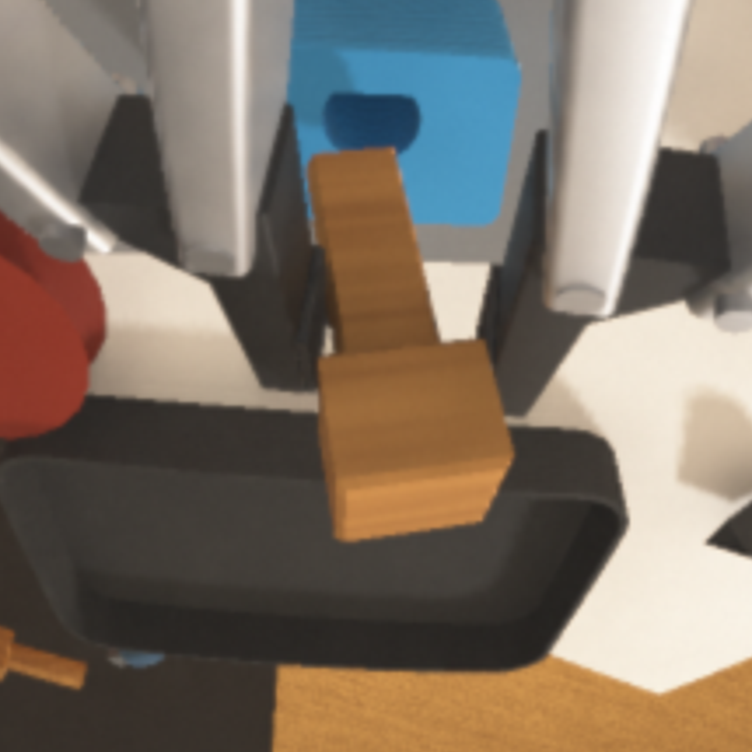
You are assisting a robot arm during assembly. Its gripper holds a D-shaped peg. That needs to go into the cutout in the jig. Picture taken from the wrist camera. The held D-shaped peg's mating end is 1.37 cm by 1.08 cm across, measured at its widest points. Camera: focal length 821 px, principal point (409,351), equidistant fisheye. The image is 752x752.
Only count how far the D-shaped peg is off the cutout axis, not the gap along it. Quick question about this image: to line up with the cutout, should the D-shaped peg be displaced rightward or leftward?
It should be displaced rightward.

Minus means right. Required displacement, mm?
-2.5 mm

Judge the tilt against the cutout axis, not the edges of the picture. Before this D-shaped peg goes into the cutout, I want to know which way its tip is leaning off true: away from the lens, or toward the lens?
Toward the lens

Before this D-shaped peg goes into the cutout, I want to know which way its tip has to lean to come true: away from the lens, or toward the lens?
Away from the lens

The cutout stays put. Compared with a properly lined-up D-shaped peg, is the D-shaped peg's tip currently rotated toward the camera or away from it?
The tip is rotated 13° toward the camera.

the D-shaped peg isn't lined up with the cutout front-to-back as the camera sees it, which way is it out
back, away from the camera

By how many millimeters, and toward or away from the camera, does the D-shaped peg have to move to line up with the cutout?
4.0 mm toward the camera.

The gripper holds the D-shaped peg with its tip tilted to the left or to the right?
The tip is tilted to the left.

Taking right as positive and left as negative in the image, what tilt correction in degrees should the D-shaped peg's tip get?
11°

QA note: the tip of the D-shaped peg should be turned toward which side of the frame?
Right
